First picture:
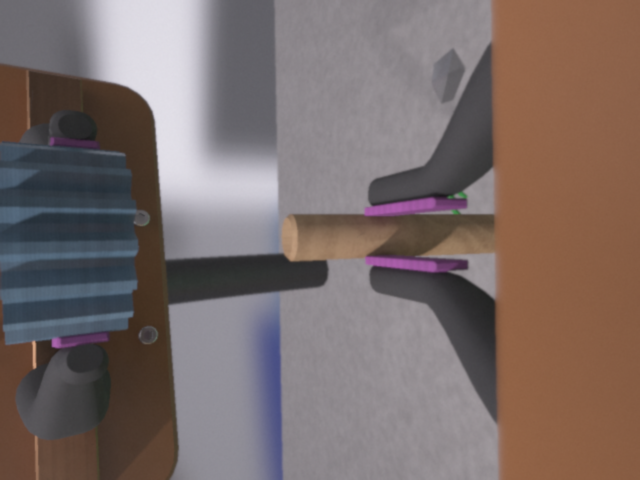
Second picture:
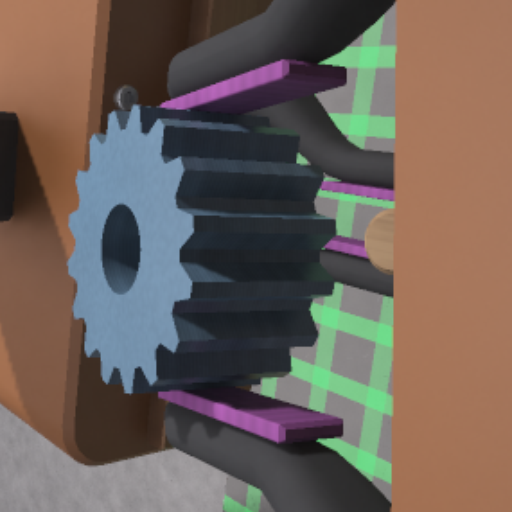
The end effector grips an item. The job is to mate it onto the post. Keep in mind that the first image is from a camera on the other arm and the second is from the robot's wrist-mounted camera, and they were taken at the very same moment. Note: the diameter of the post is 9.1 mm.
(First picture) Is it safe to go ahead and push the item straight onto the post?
Not yet. Swing the item's tail end 14° away from the camera, pivoting on its leading end. Then push it straight on.
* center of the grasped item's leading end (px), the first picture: (119, 240)
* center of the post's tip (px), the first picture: (286, 237)
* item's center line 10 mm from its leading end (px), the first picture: (49, 242)
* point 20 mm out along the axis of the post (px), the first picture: (176, 239)
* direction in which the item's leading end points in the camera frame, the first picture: [0.83, -0.02, 0.56]
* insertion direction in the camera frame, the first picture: [0.94, -0.02, 0.35]
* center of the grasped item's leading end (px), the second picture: (245, 250)
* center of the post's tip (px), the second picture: (391, 242)
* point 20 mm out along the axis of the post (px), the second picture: (296, 247)
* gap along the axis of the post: 29 mm
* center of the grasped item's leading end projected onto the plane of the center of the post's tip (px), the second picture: (392, 241)
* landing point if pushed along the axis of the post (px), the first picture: (286, 237)
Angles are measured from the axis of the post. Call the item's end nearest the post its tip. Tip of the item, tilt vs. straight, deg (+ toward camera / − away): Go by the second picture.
14°
